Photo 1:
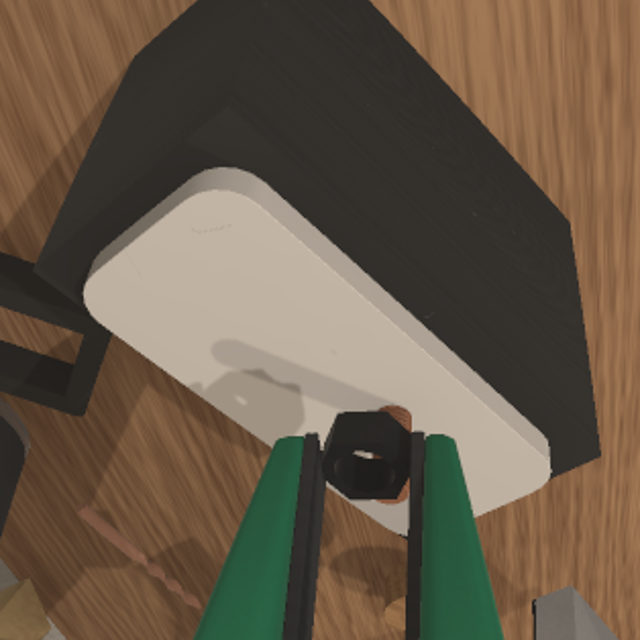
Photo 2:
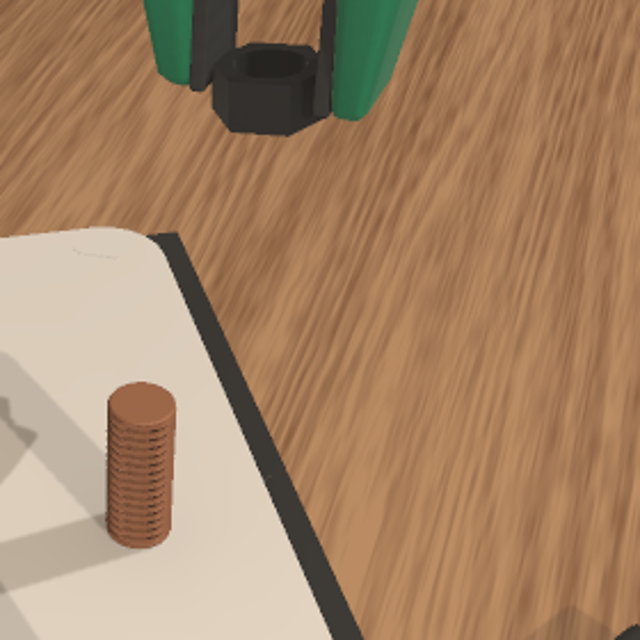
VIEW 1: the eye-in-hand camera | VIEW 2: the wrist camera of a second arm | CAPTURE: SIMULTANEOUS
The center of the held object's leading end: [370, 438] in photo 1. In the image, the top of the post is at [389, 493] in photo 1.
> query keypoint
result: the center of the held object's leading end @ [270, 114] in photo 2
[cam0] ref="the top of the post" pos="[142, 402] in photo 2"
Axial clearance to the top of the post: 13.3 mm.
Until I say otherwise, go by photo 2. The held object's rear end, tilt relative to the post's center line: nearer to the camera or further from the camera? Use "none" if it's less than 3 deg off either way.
Further

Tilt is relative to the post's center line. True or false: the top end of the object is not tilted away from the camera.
False
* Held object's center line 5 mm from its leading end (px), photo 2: [270, 64]

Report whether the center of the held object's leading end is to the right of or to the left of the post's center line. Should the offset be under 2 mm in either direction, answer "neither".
Right

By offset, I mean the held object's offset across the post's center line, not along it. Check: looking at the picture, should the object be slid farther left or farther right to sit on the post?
Farther left
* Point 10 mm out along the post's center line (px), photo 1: [386, 551]
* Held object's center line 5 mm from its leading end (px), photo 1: [364, 471]
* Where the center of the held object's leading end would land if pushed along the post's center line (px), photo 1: [376, 355]
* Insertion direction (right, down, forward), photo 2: [0.04, 0.82, 0.58]
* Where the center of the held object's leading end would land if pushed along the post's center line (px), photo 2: [260, 232]
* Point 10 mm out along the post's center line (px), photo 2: [144, 308]

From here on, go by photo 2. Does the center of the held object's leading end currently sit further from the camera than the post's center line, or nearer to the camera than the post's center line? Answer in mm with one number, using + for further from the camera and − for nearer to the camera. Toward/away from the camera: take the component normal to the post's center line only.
+27.0

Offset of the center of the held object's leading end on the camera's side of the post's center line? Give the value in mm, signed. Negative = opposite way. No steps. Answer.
-27.0
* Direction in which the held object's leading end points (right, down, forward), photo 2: [0.09, 0.87, 0.49]

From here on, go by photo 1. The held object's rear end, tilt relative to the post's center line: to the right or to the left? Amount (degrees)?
6 deg left

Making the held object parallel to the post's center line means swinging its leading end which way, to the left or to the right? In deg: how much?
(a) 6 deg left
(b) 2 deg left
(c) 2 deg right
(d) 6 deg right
a
